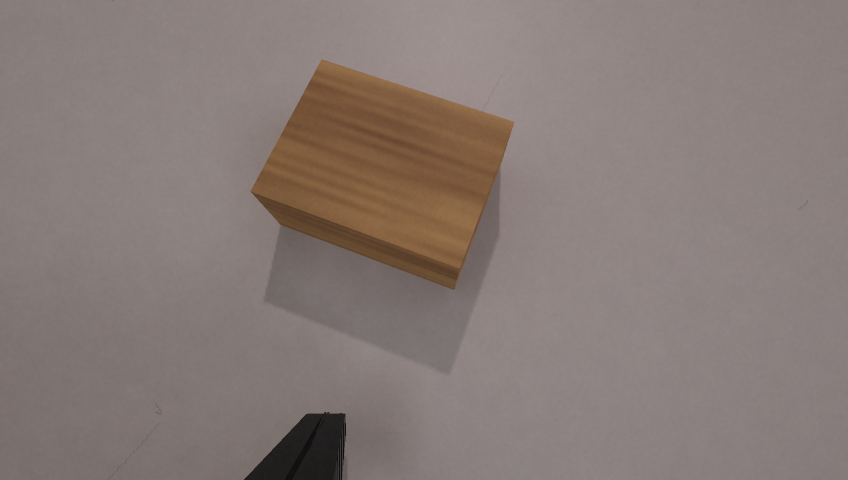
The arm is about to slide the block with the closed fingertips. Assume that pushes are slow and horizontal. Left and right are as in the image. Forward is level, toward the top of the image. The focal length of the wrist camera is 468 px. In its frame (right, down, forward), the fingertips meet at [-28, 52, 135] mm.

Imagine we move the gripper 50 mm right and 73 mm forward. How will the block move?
It slides, and turns counterclockwise by about 40° (seen from above).

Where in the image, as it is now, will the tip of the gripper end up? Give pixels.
[488, 187]

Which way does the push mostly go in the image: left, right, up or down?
up

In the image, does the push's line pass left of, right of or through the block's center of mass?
Right of it

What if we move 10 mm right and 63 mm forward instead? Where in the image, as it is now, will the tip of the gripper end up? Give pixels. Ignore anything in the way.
[370, 214]

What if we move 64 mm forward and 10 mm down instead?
[344, 222]
